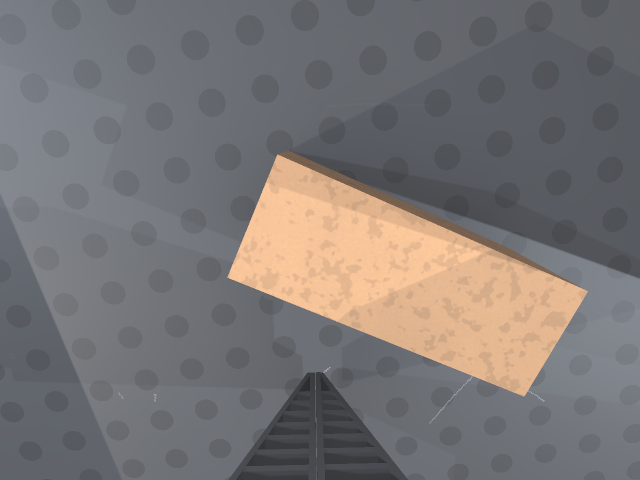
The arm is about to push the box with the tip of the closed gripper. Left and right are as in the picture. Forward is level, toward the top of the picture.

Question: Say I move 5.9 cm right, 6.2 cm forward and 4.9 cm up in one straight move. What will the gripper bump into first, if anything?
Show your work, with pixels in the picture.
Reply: Path of the gripper's tip: [315, 389] to [599, 254]
Height above the table: 0.8 cm to 5.7 cm
After 3.6 cm, a finger hits the box at [432, 358].
Answer: The box

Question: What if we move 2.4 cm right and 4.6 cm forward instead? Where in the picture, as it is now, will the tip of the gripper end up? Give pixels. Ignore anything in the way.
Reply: [388, 263]

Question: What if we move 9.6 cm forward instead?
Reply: [314, 105]

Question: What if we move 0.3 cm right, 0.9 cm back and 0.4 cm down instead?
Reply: [324, 403]
